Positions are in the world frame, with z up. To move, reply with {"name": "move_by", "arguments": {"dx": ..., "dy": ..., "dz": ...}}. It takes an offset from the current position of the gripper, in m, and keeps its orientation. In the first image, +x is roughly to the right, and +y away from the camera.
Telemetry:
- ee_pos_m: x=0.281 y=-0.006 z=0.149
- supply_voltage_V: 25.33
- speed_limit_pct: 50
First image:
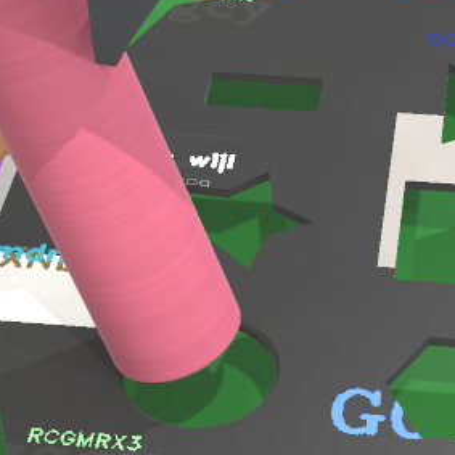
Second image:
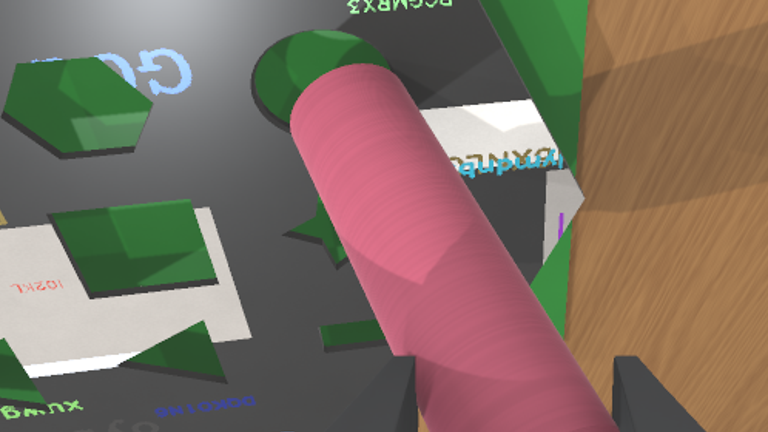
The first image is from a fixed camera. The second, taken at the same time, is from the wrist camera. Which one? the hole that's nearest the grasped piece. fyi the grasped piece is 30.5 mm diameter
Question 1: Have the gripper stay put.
{"name": "move_by", "arguments": {"dx": 0.000, "dy": 0.000, "dz": 0.000}}

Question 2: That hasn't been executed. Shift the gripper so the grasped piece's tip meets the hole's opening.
{"name": "move_by", "arguments": {"dx": 0.004, "dy": -0.005, "dz": -0.004}}
